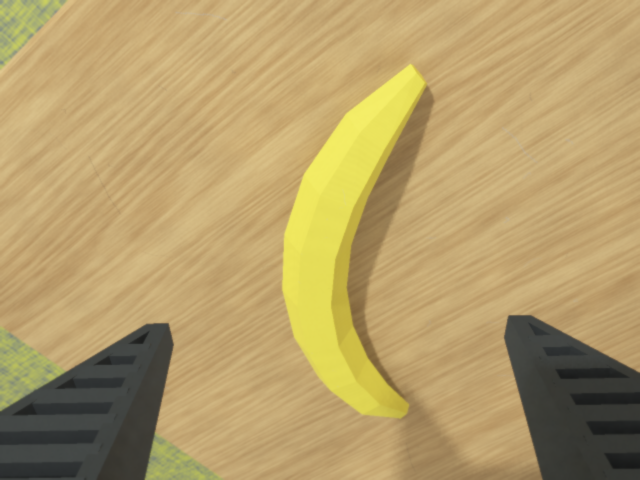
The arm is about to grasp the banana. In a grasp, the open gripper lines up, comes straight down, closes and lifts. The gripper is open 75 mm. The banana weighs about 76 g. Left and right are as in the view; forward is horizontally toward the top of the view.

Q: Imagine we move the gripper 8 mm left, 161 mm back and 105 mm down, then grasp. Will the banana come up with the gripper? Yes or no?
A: No

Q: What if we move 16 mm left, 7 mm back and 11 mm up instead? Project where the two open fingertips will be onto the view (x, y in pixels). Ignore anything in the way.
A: (91, 392) and (438, 385)

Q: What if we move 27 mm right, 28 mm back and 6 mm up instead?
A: (294, 437) and (605, 431)
